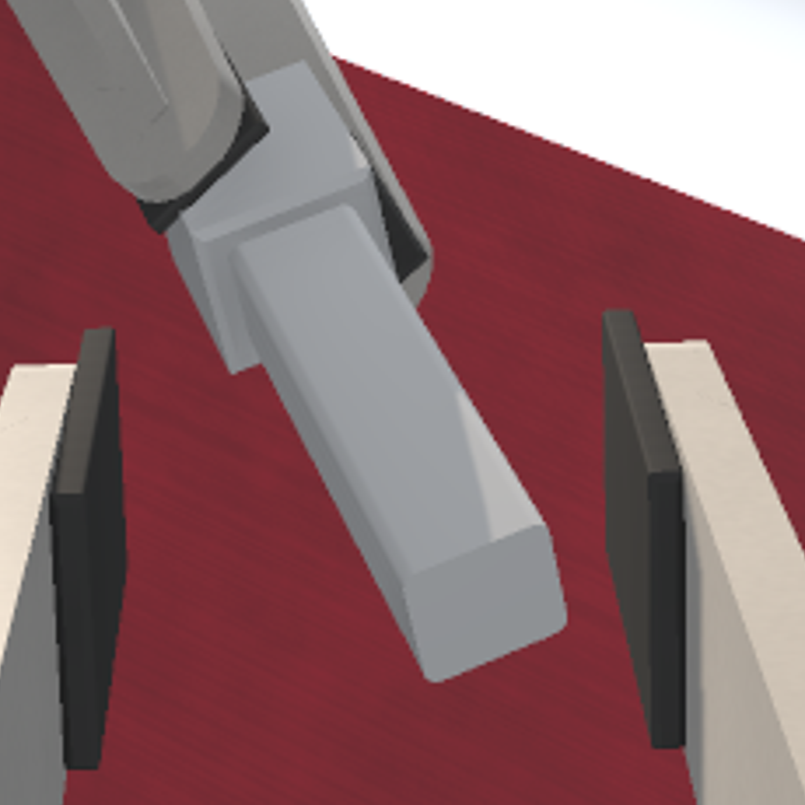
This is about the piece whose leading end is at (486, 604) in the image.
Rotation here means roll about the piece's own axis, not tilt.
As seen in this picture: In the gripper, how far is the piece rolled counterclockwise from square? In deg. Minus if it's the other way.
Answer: -29

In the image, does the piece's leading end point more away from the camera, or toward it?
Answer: Toward

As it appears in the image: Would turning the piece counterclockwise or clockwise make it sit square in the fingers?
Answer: Counterclockwise
